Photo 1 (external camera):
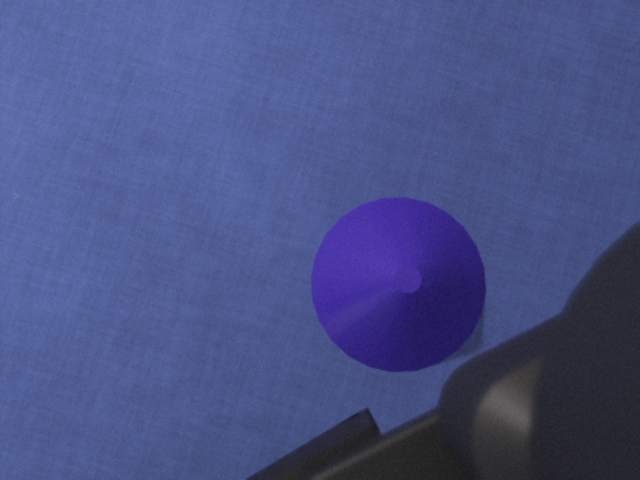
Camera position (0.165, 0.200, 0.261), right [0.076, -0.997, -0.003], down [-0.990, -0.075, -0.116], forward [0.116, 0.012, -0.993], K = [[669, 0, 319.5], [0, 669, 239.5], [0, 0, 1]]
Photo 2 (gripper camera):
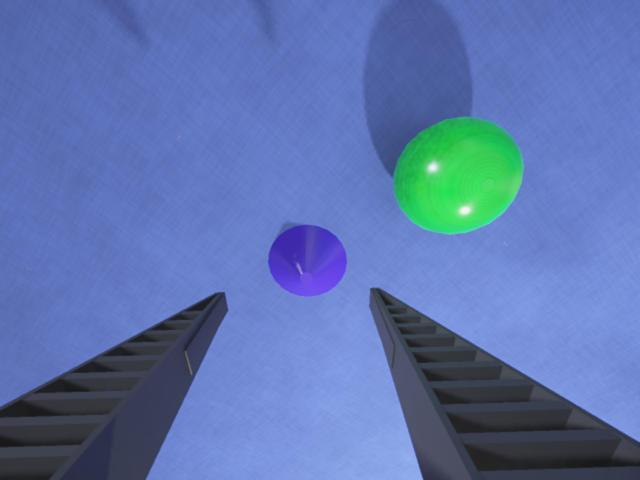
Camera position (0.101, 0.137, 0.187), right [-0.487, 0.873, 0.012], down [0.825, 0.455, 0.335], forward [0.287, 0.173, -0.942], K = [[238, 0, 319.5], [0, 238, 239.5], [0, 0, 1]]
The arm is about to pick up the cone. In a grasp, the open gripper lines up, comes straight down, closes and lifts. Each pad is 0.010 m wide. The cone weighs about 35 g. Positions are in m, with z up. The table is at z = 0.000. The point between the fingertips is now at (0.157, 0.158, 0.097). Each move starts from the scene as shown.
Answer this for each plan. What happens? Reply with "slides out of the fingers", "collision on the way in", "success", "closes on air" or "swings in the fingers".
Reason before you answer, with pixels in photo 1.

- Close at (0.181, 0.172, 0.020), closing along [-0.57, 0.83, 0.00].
Open fingertips: (329, 324) and (479, 237)
Their height above the table: 0.020 m
Way in: clear.
The fingers overlap it by 0.008 m from their tips.
They meet a corner or a slope.
That's too steep for friction to hold.
Answer: slides out of the fingers

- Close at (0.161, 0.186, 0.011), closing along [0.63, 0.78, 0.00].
Open fingertips: (297, 273) and (422, 391)
Their height above the table: 0.011 m
Way in: clear.
The fingers overlap it by 0.003 m from their tips.
They meet a corner or a slope.
That's too steep for friction to hold.
Answer: slides out of the fingers
